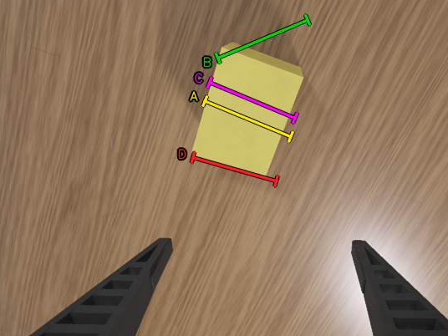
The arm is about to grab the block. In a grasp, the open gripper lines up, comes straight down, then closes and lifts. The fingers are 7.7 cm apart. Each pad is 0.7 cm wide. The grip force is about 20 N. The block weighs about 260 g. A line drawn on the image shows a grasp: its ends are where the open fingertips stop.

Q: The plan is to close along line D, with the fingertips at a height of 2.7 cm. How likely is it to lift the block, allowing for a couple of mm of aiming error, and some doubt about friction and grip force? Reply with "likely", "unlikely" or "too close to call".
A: unlikely
